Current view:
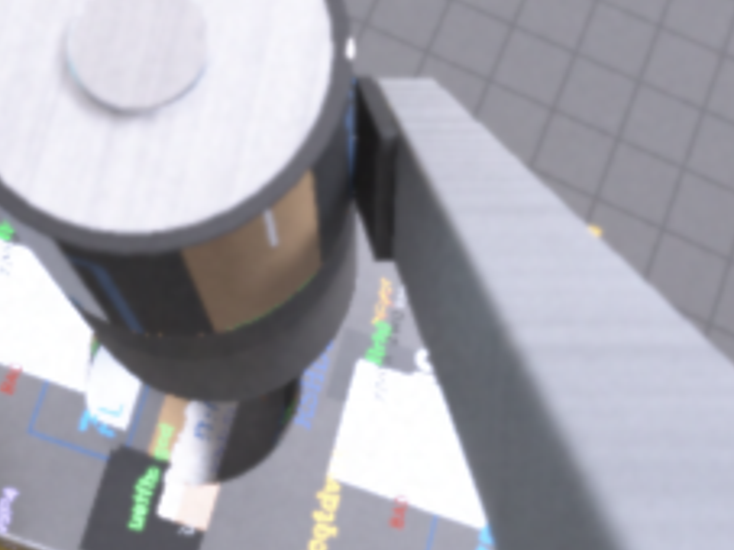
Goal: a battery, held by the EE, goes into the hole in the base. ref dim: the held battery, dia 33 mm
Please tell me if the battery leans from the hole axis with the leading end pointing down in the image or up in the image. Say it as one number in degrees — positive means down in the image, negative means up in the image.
1
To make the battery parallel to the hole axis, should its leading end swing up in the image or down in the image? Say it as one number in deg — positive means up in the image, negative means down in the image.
1
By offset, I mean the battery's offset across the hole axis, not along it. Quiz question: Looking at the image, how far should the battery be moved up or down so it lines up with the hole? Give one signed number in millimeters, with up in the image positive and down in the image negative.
-1.0 mm
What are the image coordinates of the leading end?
(216, 259)
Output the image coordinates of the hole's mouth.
(193, 370)
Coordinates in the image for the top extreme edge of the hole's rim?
(193, 262)
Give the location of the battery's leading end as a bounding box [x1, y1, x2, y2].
[78, 128, 357, 403]
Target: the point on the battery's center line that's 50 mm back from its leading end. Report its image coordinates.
(160, 100)
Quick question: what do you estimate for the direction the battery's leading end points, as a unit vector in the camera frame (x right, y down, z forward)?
[0.12, 0.44, 0.89]
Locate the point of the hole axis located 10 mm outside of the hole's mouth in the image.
(197, 359)
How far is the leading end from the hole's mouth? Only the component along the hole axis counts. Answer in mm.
Hard to tell when looking along the axis: roughly 47 to 71 mm. A look from the side would settle it.
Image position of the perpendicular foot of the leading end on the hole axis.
(223, 267)
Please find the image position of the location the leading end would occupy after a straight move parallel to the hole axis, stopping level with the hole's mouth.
(188, 364)
